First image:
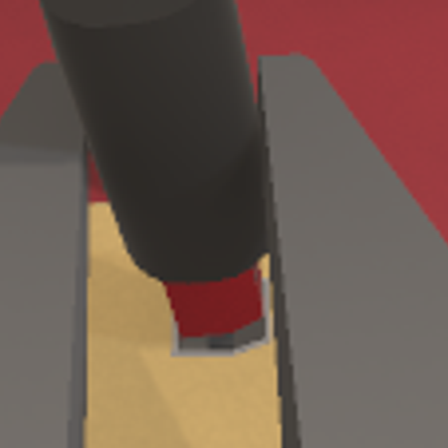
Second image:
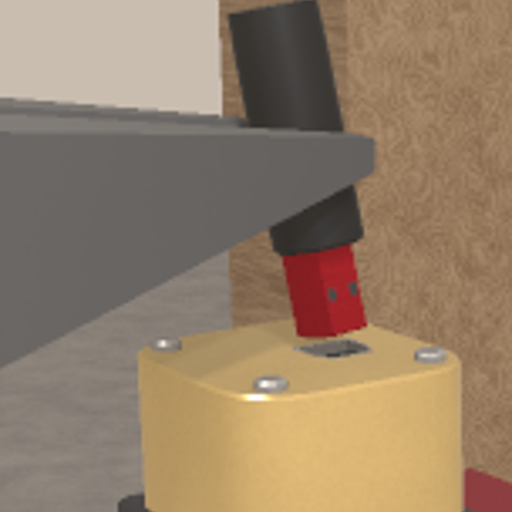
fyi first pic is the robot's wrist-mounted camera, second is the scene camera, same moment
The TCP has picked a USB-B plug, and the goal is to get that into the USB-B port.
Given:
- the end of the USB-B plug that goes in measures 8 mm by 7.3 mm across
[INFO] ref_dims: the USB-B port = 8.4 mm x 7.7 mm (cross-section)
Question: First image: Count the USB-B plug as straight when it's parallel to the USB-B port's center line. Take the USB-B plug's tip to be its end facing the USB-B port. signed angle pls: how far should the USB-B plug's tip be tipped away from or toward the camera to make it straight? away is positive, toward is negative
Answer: -6°
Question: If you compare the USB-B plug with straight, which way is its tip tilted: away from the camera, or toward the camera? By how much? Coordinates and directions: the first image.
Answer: Away from the camera, 6 degrees
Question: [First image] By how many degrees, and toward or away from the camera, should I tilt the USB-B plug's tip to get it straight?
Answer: 6 degrees, toward the camera.
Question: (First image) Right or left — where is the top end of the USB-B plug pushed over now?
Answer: It is pushed over to the left.
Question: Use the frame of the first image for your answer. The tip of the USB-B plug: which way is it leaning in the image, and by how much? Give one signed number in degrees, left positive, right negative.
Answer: -8°
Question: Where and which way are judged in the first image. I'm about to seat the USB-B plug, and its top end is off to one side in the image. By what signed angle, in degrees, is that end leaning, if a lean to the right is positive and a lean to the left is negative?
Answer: -8°
